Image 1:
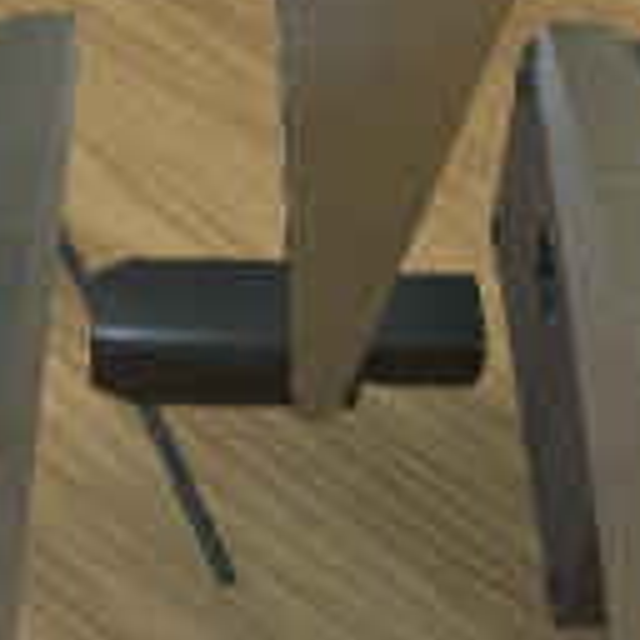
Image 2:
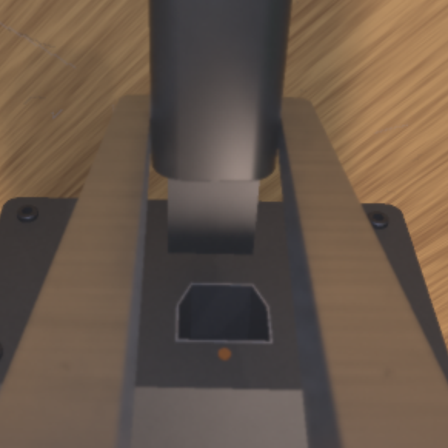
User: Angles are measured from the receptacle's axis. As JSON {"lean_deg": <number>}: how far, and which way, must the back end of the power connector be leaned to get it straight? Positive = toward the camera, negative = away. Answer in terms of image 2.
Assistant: {"lean_deg": -2}

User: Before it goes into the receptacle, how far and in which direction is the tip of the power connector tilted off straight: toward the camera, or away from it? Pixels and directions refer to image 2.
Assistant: 2° away from the camera

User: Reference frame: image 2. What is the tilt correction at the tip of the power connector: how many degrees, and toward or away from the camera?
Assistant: 2° toward the camera

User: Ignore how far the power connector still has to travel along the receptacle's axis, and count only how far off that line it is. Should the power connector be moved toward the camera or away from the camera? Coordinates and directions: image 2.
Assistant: toward the camera

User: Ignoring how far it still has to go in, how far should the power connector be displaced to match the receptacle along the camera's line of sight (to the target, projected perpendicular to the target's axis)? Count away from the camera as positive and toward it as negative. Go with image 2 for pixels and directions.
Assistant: -10.0 mm

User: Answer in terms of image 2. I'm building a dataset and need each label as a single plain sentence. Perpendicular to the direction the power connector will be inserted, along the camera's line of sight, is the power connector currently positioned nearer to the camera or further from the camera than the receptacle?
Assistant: It is positioned further from the camera.

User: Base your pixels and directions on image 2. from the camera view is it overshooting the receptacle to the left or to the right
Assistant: to the left
